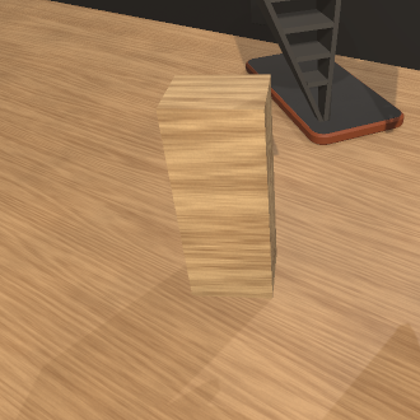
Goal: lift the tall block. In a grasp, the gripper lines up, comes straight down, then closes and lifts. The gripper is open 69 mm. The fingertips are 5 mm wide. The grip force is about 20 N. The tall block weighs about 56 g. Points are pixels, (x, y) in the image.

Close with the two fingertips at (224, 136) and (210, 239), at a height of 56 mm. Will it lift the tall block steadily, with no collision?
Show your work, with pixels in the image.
Way in: clear.
The fingers overlap it by 37 mm from their tips.
Width at the pads: 28 mm
Once gripped, the pads press on it head-on.
Weight: about 56 g
Center of mass: (227, 195), 3 mm horizontally from the middle of where it's gripped
The pads can hold that.
Answer: Yes
